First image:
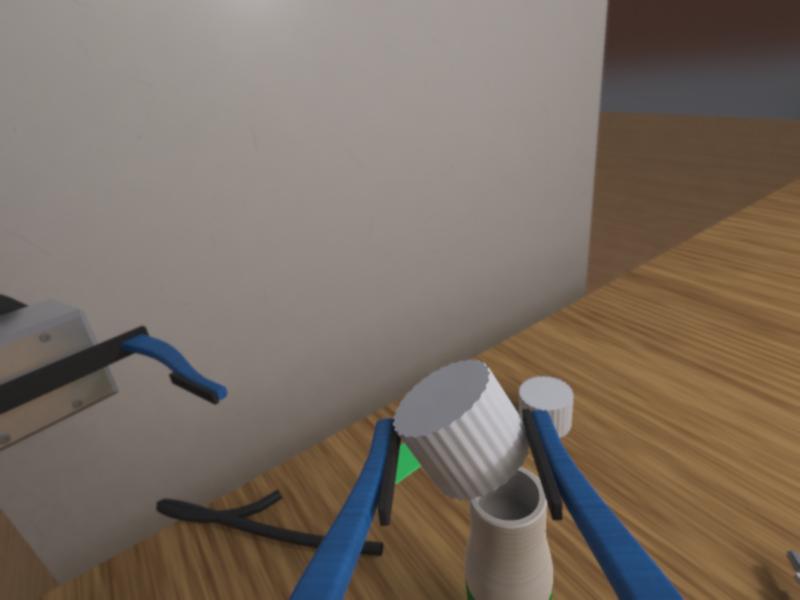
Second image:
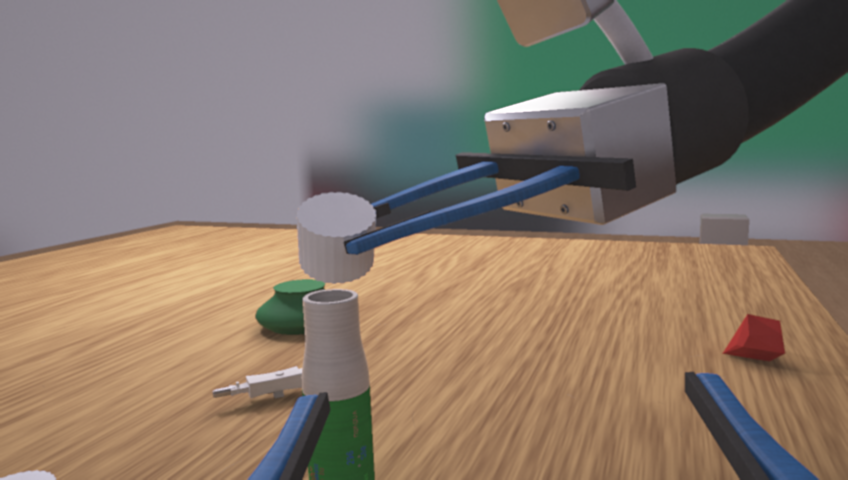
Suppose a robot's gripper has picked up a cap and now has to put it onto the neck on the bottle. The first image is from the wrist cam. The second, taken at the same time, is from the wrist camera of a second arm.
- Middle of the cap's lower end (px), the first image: (481, 455)
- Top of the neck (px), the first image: (506, 492)
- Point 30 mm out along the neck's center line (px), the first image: (505, 421)
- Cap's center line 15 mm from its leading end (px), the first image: (456, 419)
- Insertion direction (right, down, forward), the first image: [0.12, 0.87, 0.48]
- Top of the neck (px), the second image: (330, 296)
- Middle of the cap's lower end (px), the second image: (336, 259)
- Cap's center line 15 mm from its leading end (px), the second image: (336, 231)
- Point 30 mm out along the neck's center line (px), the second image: (326, 229)
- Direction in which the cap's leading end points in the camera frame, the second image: [-0.08, 0.80, 0.60]
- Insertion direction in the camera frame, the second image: [0.03, 0.98, 0.18]
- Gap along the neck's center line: 1.79 cm
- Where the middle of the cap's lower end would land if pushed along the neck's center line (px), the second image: (339, 299)
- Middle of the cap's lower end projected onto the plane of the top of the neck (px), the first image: (483, 496)
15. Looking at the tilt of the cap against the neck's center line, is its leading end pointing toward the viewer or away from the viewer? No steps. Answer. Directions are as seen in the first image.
Toward
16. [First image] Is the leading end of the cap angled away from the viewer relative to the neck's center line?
No
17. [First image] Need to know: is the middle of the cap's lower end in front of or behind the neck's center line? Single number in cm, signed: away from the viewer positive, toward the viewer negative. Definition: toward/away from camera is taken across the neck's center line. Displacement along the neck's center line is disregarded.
-0.17
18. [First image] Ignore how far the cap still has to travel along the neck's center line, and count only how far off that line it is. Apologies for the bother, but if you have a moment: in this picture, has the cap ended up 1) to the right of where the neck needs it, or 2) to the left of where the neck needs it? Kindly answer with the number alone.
2
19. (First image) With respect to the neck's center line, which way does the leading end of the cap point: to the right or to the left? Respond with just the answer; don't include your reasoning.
Right
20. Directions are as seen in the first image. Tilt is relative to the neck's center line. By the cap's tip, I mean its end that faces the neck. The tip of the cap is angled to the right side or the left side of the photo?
It is angled to the right side.
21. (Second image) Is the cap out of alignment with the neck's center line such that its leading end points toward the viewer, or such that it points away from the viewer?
Away
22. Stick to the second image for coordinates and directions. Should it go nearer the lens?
No
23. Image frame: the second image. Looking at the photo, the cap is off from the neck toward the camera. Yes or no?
Yes
